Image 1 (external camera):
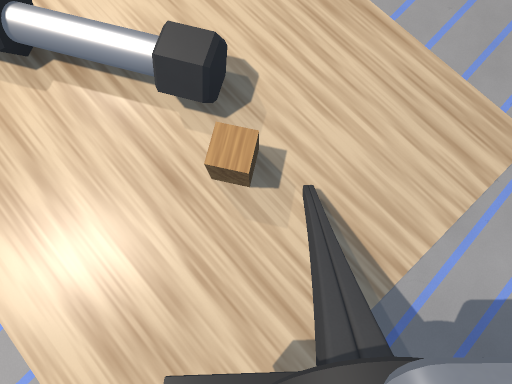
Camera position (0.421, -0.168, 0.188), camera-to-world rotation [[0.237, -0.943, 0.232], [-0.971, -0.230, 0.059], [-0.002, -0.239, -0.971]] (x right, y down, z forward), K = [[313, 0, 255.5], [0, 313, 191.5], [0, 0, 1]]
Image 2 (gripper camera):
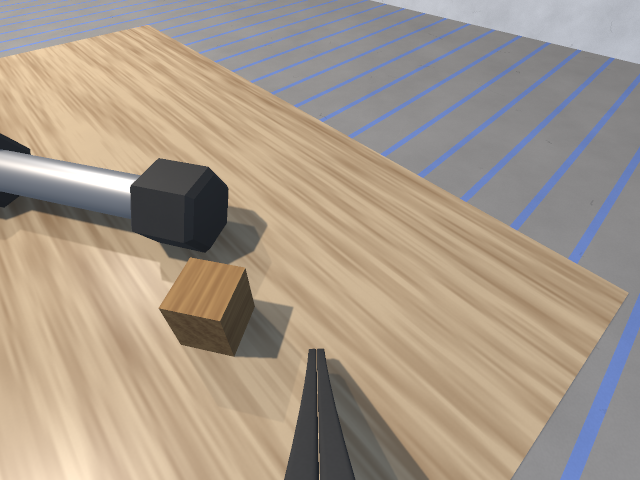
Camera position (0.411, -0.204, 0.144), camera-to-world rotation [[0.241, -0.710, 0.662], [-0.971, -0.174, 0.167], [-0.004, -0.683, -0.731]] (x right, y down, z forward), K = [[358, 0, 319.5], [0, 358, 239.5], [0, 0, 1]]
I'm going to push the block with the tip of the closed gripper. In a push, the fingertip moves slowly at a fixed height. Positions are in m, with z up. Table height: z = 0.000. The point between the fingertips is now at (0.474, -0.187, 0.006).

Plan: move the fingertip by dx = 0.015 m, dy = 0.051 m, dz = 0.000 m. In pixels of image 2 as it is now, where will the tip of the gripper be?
(217, 298)

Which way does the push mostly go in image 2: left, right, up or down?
left

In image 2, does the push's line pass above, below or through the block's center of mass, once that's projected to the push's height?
Above it

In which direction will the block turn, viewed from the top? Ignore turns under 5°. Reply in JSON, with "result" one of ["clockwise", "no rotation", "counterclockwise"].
{"result": "counterclockwise"}

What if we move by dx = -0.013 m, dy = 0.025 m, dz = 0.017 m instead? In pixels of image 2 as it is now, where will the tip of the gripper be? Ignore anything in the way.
(239, 352)

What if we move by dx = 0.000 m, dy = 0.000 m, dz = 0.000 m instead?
(316, 355)
